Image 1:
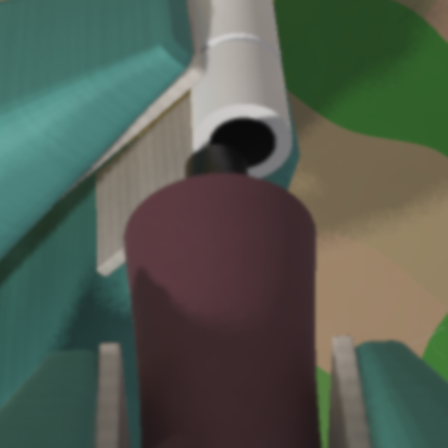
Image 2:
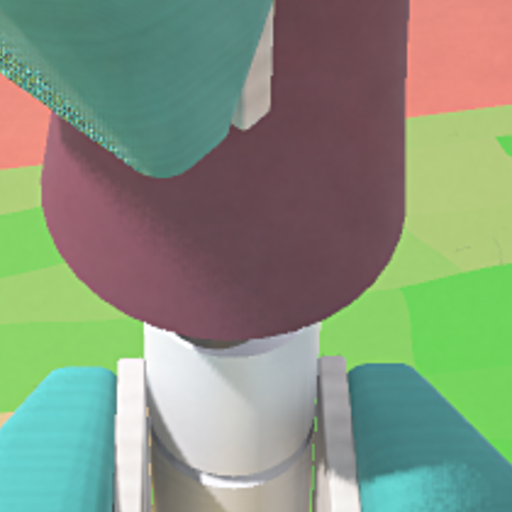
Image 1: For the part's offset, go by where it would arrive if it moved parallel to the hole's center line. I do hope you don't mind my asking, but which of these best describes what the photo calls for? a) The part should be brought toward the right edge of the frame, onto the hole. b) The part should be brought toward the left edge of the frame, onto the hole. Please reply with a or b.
a
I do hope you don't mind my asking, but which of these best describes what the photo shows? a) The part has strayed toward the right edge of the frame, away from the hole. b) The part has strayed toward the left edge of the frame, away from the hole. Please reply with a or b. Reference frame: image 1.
b
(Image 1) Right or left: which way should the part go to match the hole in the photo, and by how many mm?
Right, 2.6 mm
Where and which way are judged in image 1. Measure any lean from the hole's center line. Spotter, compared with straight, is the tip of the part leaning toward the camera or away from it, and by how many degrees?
Toward the camera, 3.9°
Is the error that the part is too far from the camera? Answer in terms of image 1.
Yes
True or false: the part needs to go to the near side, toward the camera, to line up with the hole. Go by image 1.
True
